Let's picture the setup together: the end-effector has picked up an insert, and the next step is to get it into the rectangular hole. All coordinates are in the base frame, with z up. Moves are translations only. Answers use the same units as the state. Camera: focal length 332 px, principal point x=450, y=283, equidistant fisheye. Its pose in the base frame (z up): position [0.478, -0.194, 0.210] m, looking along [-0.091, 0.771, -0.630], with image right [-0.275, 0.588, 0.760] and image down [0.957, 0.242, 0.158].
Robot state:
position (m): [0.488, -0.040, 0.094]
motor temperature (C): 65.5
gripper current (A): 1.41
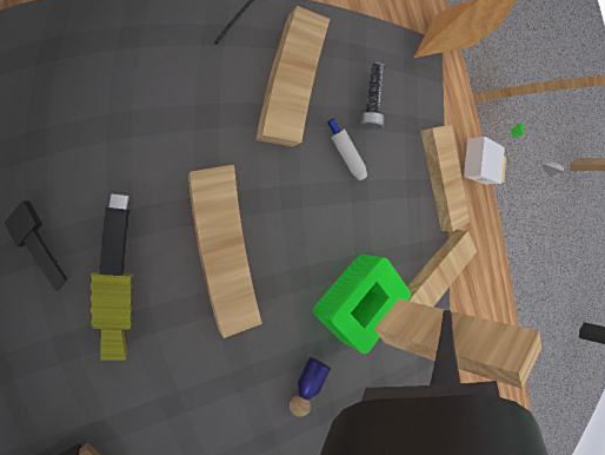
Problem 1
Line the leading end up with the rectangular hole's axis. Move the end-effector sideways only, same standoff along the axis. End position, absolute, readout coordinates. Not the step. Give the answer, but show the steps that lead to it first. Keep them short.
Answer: Now at [0.488, -0.040, 0.094]
Move by [-0.005, -0.002, 0.000]
x: 0.488 - 0.005 = 0.483
y: -0.040 - 0.002 = -0.042
z: 0.094 + 0.000 = 0.094
Final answer: [0.483, -0.042, 0.094]

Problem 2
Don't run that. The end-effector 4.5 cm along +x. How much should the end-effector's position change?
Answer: [0.045, 0.000, 0.000]
